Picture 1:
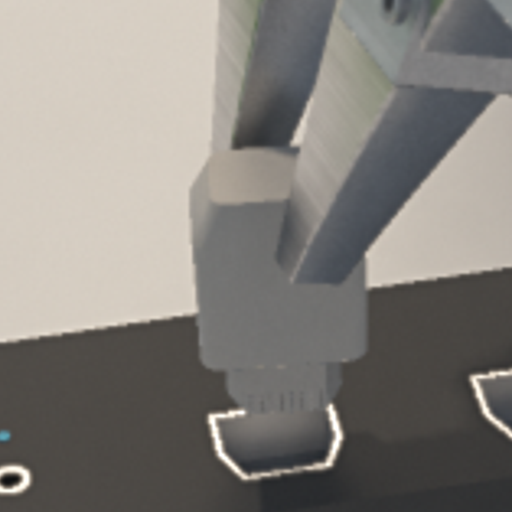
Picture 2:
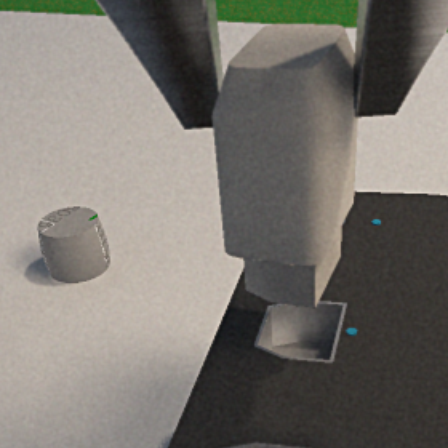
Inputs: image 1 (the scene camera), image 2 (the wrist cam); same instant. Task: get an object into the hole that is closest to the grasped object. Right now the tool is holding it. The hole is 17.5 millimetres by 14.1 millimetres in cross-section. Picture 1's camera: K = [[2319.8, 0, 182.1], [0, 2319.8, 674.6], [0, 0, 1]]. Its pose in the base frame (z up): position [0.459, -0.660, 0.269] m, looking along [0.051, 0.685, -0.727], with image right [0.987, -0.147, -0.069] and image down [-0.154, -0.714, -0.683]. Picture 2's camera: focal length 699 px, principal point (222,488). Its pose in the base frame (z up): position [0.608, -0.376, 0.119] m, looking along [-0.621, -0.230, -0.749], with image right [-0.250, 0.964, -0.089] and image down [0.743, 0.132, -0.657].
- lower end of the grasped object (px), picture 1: (284,383)
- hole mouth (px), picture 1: (278,439)
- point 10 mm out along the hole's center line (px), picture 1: (275,388)
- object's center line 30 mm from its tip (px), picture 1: (276,215)
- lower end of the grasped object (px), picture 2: (291,277)
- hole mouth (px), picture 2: (300,328)
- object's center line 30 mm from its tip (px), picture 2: (289,98)
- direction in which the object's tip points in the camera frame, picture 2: [0.09, 0.66, 0.75]
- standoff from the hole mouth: 11.7 mm
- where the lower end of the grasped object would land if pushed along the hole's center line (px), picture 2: (292,331)
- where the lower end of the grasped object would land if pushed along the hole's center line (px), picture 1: (287,443)
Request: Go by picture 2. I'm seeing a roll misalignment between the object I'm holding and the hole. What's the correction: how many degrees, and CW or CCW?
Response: 7° CCW
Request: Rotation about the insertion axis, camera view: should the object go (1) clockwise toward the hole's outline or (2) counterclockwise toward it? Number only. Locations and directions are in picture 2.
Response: 2
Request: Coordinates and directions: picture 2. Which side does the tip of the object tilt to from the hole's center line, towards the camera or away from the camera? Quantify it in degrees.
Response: 0 deg
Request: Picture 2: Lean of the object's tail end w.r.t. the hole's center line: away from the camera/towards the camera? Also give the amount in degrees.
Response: 0 deg
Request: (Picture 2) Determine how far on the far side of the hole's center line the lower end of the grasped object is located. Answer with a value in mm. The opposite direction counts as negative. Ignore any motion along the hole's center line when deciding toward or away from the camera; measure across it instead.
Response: -0.9
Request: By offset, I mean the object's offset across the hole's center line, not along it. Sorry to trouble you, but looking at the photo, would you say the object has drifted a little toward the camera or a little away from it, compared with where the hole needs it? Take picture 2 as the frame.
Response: toward
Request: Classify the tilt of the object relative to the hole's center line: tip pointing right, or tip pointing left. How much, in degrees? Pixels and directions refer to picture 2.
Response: 0 deg
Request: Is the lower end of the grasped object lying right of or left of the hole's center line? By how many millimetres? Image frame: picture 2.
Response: left, 1.4 mm
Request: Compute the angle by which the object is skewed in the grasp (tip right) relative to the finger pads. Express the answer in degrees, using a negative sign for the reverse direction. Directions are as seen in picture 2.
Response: 0
